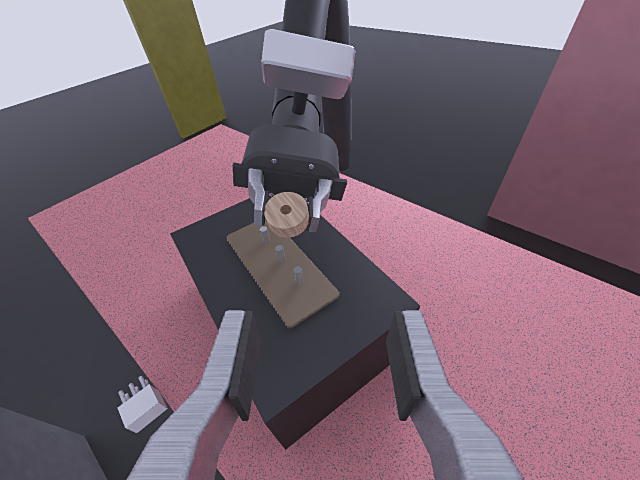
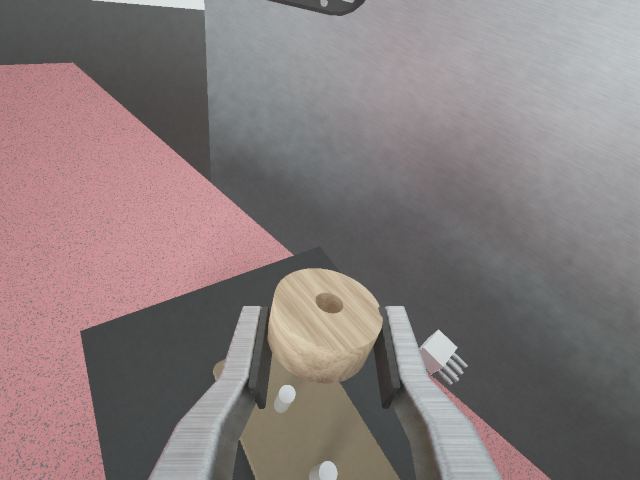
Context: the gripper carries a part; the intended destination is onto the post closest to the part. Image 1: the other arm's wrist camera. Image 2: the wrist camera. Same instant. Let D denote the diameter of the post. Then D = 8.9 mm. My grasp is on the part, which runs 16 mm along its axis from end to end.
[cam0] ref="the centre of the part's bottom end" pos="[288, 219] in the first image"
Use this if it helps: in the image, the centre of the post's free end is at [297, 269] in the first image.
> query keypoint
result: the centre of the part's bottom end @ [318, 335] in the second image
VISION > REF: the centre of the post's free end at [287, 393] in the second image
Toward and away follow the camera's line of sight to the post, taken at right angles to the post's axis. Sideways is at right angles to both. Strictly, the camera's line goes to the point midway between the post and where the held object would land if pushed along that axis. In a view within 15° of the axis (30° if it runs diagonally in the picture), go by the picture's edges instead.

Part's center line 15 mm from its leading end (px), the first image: [286, 210]
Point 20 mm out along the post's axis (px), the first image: [295, 257]
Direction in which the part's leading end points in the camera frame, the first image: [0.05, 0.46, 0.88]
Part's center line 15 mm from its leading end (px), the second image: [328, 304]
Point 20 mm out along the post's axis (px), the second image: [293, 382]
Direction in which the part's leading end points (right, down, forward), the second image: [-0.23, 0.84, 0.49]
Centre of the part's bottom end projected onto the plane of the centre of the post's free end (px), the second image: [286, 392]
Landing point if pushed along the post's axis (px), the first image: [298, 270]
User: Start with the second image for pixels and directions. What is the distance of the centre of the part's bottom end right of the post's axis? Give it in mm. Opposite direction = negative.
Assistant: -0.7
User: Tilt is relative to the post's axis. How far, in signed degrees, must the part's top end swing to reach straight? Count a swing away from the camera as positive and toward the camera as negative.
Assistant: -14°
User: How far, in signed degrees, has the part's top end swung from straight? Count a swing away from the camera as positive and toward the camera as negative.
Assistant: +14°
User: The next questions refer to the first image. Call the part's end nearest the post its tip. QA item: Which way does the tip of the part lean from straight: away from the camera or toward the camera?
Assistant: The tip leans 16° away from the camera.
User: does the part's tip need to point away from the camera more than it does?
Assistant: no
